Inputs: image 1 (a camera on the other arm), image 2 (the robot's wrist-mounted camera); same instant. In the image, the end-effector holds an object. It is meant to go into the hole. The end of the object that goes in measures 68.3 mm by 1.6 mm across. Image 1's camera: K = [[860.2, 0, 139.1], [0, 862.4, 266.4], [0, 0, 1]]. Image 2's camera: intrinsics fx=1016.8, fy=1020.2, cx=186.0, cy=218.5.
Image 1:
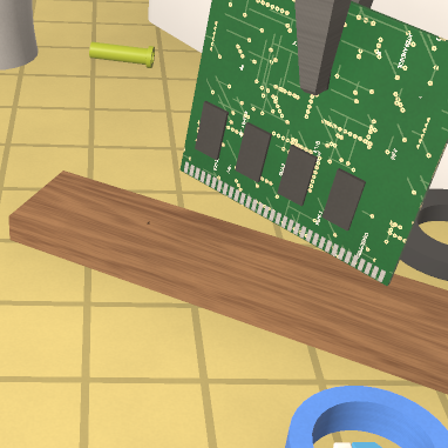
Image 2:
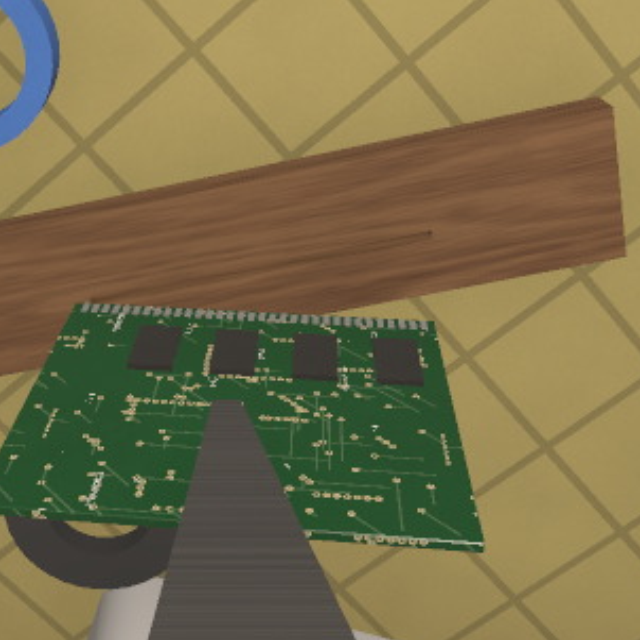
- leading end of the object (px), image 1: (278, 224)
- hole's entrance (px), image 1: (258, 257)
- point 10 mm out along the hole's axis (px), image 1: (262, 227)
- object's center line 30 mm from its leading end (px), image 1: (305, 128)
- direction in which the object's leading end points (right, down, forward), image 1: [-0.13, 0.77, 0.63]
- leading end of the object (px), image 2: (251, 315)
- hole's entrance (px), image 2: (258, 269)
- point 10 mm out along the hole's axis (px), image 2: (260, 289)
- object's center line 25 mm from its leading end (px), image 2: (241, 380)
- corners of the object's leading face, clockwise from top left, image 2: (82, 302), (426, 320), (425, 328), (83, 309)
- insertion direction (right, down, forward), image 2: [0.03, -0.34, 0.94]
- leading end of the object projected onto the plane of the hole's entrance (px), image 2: (250, 295)
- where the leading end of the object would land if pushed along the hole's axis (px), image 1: (273, 251)
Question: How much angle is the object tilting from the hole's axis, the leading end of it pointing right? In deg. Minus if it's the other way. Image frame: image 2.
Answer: 5
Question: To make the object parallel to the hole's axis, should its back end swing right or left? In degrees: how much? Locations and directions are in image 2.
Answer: right, 5°
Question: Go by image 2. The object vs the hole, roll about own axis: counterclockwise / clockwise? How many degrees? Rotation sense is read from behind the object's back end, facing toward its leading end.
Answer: clockwise, 13°
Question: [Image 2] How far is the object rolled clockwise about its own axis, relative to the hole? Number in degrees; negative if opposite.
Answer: 13
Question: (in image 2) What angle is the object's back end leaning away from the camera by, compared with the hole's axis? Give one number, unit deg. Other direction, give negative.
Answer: 1
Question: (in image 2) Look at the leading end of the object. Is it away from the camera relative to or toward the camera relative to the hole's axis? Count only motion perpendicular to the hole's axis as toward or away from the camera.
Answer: away
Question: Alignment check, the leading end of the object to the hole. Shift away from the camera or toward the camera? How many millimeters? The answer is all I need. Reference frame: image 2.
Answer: toward, 5.5 mm
